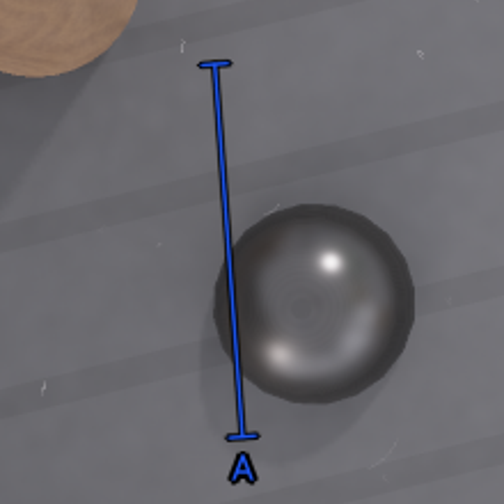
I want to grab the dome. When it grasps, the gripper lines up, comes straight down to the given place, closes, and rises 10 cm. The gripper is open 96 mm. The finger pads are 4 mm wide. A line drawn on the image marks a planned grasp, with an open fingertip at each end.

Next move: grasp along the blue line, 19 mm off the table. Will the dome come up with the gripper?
No
